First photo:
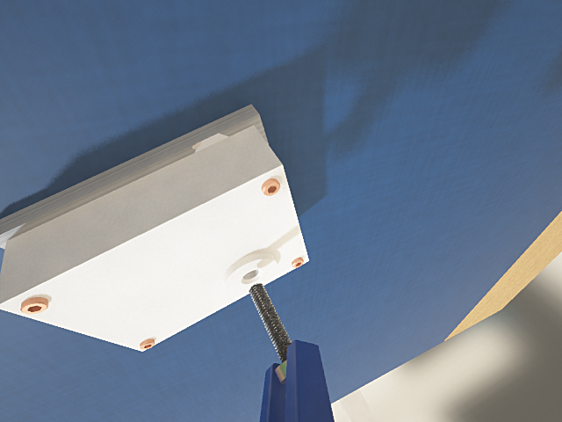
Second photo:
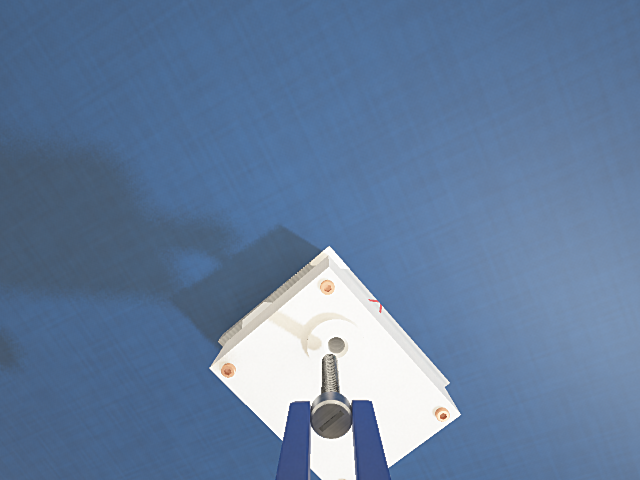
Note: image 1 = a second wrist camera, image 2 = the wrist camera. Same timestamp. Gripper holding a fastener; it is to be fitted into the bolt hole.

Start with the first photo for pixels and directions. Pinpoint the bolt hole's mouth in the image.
x=252, y=277

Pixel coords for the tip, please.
x=255, y=287

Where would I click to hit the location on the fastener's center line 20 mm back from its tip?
x=279, y=337

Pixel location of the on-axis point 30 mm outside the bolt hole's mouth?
x=285, y=350

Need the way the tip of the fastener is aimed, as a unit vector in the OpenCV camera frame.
[-0.46, -0.69, 0.56]

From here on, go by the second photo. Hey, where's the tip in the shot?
x=329, y=360

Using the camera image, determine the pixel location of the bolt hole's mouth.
x=336, y=346

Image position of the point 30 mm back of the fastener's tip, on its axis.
x=331, y=414

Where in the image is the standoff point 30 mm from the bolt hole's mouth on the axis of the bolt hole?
x=339, y=396

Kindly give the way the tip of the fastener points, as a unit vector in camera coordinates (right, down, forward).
[0.00, -0.13, 0.99]

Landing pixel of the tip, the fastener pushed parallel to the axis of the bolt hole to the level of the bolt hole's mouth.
x=329, y=352

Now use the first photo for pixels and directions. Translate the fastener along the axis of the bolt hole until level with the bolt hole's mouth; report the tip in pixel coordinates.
x=249, y=273

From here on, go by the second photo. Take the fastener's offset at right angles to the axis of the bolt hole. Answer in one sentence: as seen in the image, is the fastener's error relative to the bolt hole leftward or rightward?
Its error is leftward.

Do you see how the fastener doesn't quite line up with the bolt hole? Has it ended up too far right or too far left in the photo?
It's ended up too far left.

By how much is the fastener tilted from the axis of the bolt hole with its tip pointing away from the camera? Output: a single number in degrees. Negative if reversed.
2

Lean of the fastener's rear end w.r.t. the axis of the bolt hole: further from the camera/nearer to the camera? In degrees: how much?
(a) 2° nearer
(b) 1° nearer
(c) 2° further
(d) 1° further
a

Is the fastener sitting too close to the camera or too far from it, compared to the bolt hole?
Too far

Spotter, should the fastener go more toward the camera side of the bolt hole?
Yes
